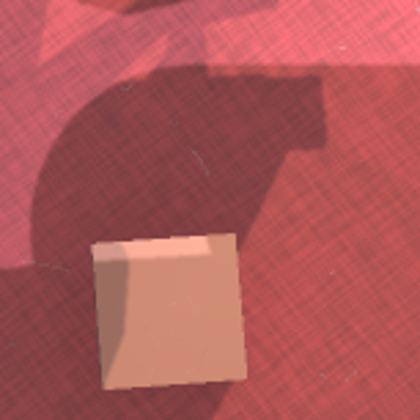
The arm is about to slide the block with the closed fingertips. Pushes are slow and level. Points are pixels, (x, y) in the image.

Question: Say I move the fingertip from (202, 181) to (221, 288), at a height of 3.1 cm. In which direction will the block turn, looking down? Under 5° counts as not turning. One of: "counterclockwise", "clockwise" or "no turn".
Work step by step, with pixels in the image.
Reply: In the image, it goes mostly down.
The center of mass is at (165, 314).
The push's line passes right of the center of mass.
Pushing down, right of the center of mass, turns it clockwise.
Answer: clockwise
